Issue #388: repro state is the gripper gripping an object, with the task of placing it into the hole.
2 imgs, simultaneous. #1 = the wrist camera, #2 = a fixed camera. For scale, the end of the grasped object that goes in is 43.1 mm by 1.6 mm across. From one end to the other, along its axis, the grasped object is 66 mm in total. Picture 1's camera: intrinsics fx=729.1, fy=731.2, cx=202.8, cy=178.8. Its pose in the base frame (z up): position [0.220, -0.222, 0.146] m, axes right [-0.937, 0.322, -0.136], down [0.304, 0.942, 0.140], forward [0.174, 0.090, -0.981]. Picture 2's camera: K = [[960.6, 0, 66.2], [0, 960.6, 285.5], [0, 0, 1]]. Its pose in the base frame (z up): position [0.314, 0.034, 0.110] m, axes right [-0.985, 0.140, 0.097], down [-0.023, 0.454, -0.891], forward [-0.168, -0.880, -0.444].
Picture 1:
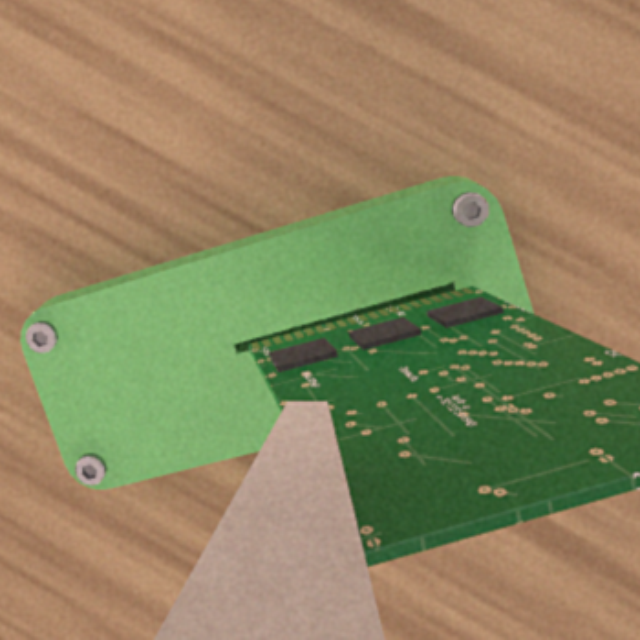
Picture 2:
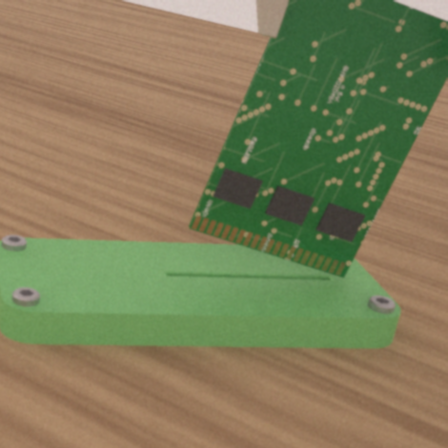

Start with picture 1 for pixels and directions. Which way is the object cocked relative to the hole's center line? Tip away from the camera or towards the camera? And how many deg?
away, 2 degrees
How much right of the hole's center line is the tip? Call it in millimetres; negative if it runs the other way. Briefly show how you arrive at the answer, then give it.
Tip at (362, 318), hole at (342, 319)
Gap along the axis ≈ 6.0 mm
Pushed straight in, it lands at (359, 308)
Its miss has a component of 19.3 px right
Scale that way ≈ 5.28 px/mm
Offset = 19.3 / 5.28 = 3.7 mm
Answer: +3.7
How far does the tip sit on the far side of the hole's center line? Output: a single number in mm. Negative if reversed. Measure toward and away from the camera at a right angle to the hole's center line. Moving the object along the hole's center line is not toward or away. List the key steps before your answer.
Picture 1: tip at (362, 318), hole at (342, 319)
Picture 2: tip at (266, 252), hole at (249, 275)
Let g be the gap along the axis, d the offset away from picture 1's camera, and s the offset to the right in picture 1
s ≈ 3.7 mm
In picture 1 it looks 0.2 mm out along the axis: 0.33 g + 0.94 d - 0.04 s = 0.2
In picture 2 it looks 6.5 mm out along the axis: 0.91 g - 0.39 d + 0.11 s = 6.5
Solving: g = 6.0 mm, d = -1.7 mm
Answer: -1.7
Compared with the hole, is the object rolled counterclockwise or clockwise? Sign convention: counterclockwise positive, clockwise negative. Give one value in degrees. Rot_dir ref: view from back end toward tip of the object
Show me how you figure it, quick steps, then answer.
Across its tip, its midline runs from (250, 347) to (471, 290)
Matched to the hole, that would run from (253, 358) to (468, 279)
So it's rolled about 6° clockwise
Answer: -6
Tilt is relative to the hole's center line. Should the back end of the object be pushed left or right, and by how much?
Left, 14°
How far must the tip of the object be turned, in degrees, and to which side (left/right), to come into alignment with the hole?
14 degrees, right
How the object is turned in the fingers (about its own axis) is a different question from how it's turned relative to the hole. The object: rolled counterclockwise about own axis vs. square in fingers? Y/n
yes
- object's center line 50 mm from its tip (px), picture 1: (497, 429)
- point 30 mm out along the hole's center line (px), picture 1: (352, 384)
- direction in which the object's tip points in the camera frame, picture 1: [-0.09, -0.07, 0.99]
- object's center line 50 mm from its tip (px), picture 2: (356, 65)
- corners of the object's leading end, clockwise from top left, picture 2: (188, 226), (341, 275), (342, 278), (189, 229)
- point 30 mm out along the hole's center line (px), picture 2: (272, 163)
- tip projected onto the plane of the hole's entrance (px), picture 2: (262, 274)
